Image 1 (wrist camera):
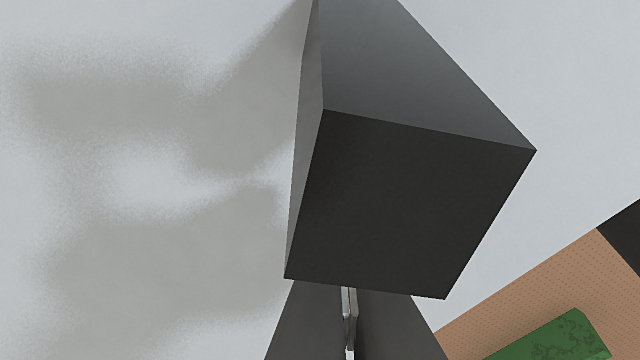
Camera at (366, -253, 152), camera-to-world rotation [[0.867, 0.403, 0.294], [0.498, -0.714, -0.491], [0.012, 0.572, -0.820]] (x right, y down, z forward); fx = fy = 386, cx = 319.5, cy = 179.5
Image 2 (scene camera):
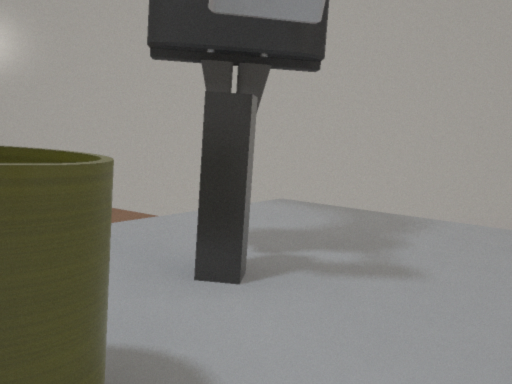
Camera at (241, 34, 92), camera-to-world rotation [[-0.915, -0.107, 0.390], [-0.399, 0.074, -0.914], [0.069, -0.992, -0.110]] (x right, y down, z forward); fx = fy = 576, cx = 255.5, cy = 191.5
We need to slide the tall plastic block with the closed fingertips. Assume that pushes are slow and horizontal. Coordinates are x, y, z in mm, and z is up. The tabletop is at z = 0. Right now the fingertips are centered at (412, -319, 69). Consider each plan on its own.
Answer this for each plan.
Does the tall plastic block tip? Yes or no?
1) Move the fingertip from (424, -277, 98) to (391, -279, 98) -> Yes
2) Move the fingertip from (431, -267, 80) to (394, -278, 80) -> Yes
